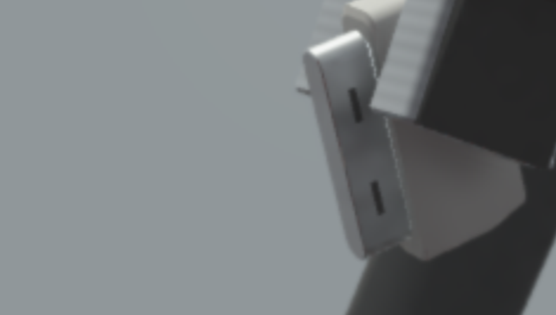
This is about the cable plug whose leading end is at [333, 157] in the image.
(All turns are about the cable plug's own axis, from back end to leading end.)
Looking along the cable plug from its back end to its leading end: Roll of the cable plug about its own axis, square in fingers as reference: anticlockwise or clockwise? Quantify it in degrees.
Anticlockwise, 6 deg

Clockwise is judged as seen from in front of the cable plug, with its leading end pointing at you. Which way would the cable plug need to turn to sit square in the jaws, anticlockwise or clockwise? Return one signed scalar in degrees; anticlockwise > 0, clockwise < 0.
+6

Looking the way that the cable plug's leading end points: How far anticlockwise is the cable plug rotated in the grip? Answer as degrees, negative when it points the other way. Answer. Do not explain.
+6
